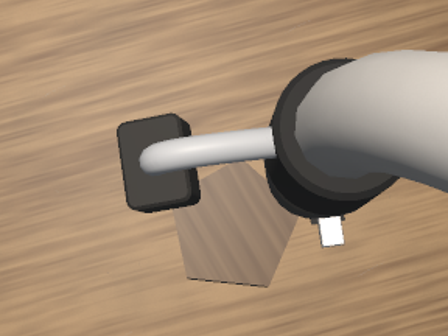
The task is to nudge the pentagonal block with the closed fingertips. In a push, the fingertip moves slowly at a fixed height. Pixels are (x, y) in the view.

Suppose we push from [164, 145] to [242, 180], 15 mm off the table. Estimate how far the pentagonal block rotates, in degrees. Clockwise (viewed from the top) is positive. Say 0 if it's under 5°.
24

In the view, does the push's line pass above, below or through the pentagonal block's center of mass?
Above it

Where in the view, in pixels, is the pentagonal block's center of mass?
[232, 227]
